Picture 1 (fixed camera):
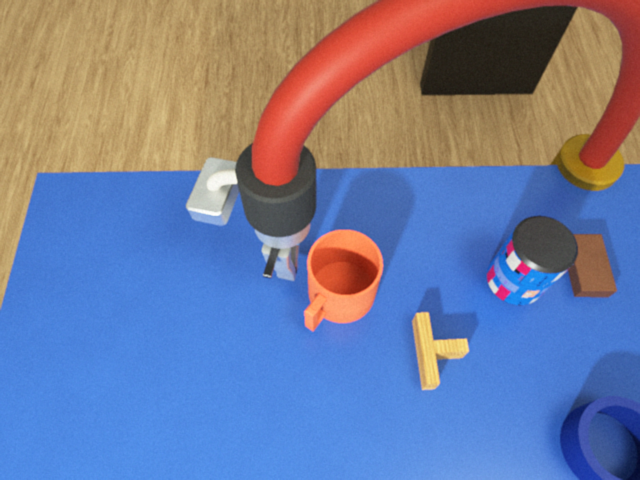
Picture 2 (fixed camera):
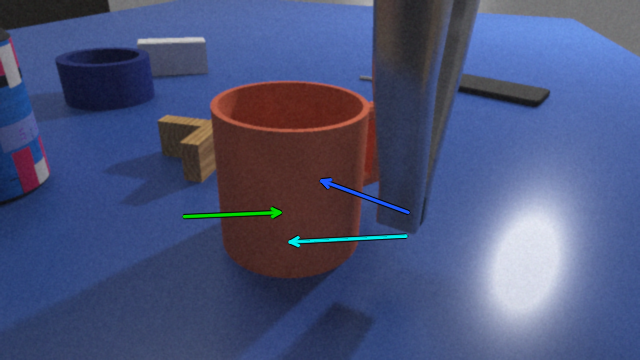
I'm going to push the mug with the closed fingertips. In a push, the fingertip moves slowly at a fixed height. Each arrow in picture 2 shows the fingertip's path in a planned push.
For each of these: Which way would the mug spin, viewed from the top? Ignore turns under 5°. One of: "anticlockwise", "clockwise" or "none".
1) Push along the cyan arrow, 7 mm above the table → clockwise
